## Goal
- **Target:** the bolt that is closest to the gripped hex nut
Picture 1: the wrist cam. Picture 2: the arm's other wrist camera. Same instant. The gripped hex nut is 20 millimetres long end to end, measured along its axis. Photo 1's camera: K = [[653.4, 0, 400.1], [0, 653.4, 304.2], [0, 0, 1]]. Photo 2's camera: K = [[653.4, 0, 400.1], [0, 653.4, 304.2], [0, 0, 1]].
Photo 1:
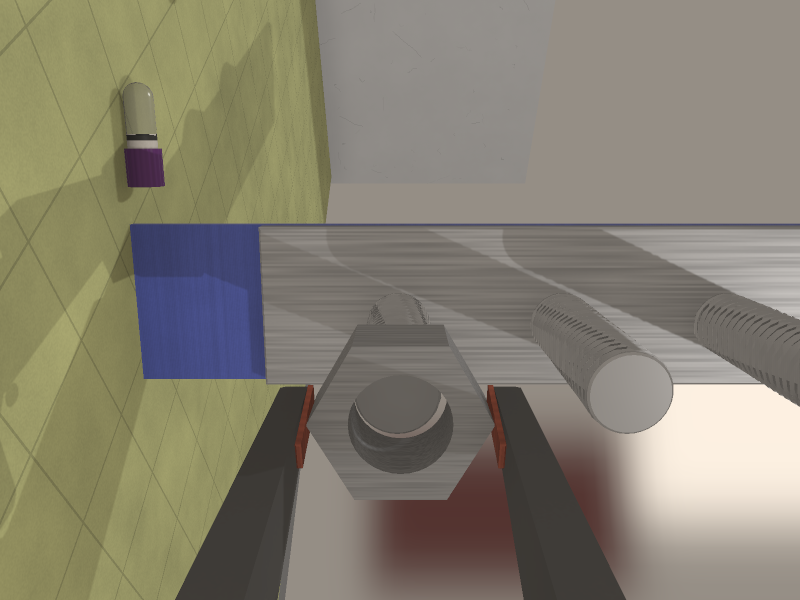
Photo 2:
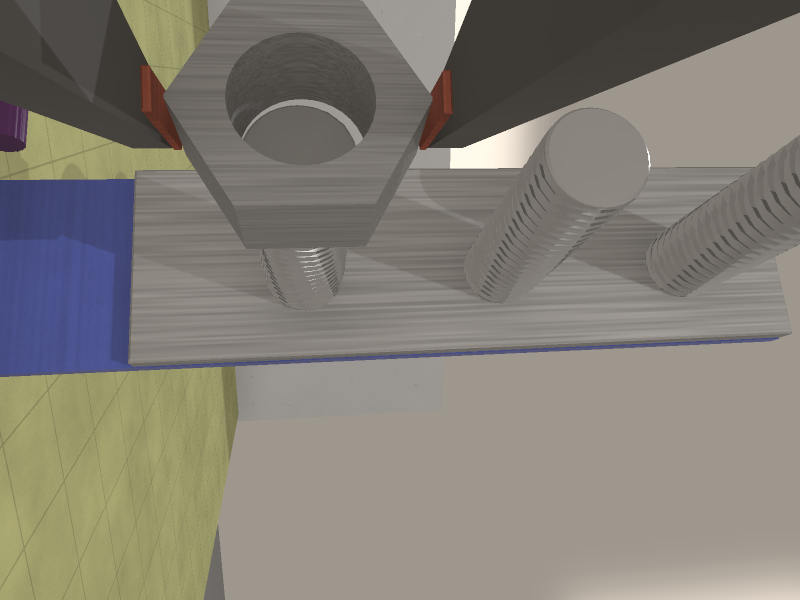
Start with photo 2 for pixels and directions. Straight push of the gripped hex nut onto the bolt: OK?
No. Move the gripped hex nut 0.9 mm left. Then slide it straight on.
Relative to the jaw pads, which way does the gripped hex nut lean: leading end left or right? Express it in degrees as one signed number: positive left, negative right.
0
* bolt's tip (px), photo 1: (397, 394)
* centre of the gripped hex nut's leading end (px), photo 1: (400, 394)
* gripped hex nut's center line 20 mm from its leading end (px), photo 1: (400, 424)
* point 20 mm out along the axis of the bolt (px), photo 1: (396, 424)
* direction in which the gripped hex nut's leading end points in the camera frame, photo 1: [0.00, -0.22, 0.98]
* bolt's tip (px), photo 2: (299, 155)
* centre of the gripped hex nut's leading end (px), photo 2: (303, 155)
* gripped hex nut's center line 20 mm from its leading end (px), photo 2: (301, 98)
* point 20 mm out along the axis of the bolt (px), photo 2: (296, 98)
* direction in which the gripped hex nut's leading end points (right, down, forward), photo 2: [-0.13, 0.26, 0.96]
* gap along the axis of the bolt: 0.2 mm
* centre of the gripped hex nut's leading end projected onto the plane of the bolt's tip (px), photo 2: (303, 155)
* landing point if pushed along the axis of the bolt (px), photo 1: (400, 394)
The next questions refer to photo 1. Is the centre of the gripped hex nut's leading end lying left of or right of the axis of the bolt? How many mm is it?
right, 0.9 mm
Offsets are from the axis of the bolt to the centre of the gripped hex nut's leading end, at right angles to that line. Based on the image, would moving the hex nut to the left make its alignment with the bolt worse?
No
